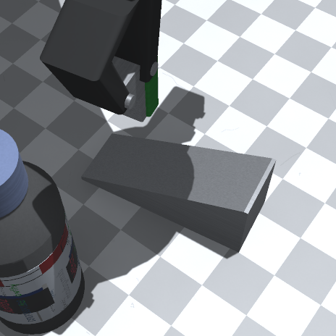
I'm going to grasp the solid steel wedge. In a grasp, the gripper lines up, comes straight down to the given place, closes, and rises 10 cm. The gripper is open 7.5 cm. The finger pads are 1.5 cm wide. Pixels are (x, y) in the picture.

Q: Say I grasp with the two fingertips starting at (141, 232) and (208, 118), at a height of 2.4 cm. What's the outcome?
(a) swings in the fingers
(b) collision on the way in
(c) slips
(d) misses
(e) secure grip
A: e
